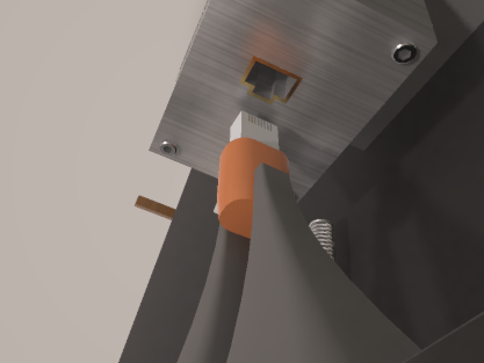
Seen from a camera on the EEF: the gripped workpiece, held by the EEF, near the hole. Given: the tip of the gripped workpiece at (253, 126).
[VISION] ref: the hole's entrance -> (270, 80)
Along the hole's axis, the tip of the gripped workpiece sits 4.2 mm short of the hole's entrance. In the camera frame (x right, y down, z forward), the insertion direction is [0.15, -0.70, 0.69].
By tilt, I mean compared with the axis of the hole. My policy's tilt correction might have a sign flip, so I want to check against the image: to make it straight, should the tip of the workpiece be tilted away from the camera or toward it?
The tip should be tilted toward the camera.

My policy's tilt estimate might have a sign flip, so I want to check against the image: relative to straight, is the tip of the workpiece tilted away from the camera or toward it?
The tip is tilted away from the camera.

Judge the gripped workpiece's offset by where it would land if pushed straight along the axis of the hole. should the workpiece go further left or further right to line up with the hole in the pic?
further right

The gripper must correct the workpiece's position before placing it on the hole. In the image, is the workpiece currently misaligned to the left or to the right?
To the left

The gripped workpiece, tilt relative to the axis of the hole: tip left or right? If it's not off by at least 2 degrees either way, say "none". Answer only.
left

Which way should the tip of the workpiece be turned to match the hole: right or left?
Right

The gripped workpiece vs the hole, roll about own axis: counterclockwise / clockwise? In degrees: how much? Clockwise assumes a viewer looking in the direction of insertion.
4 degrees clockwise

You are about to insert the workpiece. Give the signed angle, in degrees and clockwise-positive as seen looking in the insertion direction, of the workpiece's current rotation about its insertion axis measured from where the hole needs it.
+4°

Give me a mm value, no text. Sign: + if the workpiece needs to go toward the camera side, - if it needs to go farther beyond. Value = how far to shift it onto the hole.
13

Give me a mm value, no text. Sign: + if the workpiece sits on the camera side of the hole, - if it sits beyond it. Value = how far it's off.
-13
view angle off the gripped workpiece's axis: 36 degrees
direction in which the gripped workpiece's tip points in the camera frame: [0.04, -0.67, 0.74]
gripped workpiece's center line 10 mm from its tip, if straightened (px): (249, 149)
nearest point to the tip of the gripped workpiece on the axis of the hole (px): (269, 89)
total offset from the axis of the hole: 14 mm
